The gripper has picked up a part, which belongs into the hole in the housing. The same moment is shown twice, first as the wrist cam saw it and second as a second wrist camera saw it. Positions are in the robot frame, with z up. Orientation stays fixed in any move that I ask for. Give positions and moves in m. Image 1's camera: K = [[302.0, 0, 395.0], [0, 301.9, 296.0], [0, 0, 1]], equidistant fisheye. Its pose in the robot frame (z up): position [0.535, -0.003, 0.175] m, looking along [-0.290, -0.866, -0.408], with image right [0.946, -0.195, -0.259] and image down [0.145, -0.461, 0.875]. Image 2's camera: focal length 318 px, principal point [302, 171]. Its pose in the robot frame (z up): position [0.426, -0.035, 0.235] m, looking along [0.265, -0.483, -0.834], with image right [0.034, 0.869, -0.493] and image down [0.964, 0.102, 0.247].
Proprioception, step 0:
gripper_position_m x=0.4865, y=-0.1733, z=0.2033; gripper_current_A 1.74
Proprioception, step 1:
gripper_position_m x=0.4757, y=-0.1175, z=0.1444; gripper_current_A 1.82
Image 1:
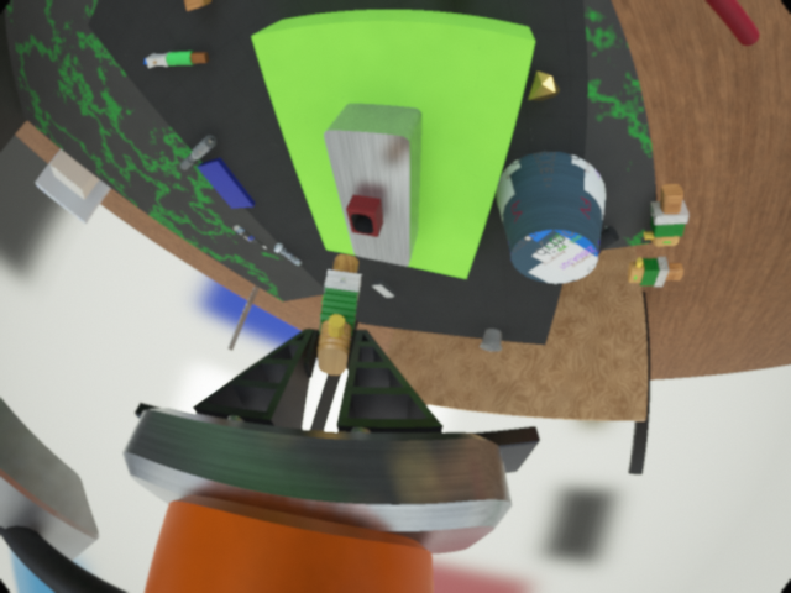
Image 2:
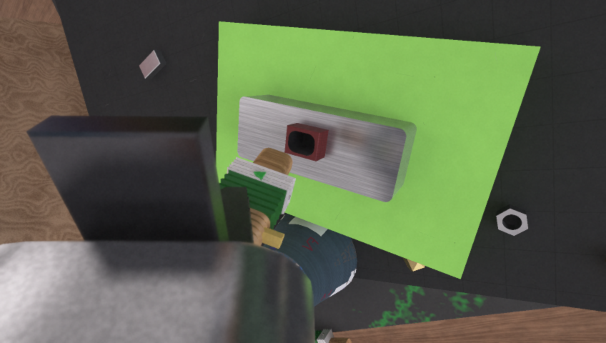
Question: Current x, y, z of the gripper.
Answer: x=0.4757, y=-0.1175, z=0.1444

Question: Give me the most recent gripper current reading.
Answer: 1.82 A

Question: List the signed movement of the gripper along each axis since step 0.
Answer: x=-0.0108, y=0.0558, z=-0.0589

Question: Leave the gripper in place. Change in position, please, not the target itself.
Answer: x=0.0000, y=0.0000, z=0.0000
